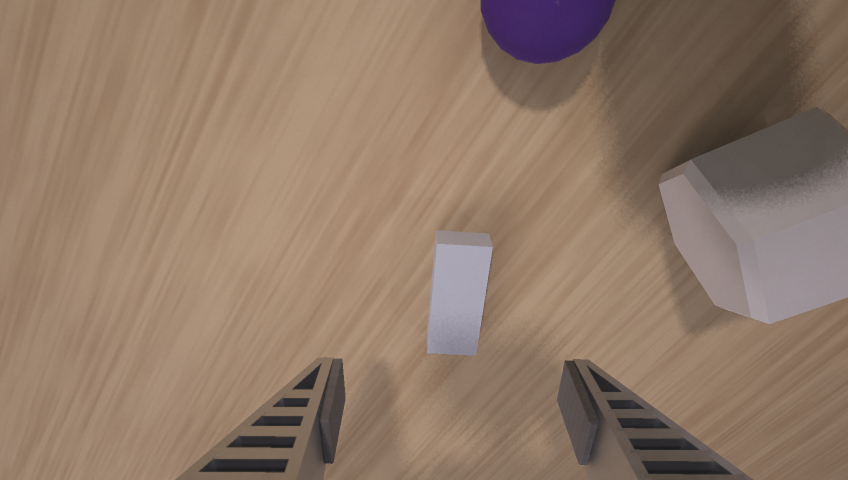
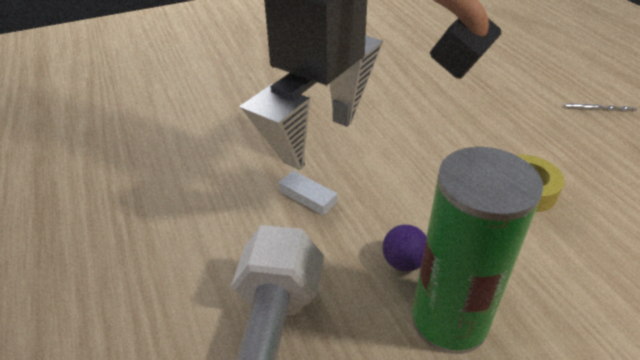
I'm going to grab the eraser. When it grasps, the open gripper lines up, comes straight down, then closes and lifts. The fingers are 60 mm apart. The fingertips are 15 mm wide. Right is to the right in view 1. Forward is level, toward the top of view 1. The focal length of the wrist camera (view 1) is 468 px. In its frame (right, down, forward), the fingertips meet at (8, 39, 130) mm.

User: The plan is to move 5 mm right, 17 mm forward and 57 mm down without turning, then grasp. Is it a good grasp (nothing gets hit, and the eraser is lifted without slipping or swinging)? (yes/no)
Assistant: yes
